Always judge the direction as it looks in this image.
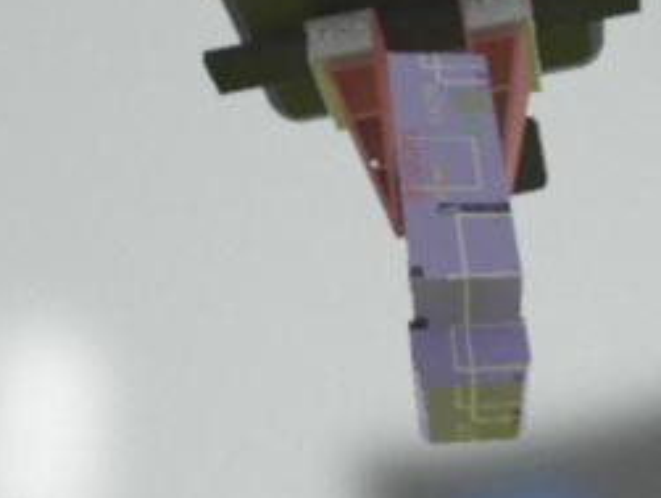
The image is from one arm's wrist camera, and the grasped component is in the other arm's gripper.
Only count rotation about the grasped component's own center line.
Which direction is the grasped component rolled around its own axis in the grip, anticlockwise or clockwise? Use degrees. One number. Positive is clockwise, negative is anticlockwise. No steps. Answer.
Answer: 11.8
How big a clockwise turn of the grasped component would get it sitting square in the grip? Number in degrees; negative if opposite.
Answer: -11.8
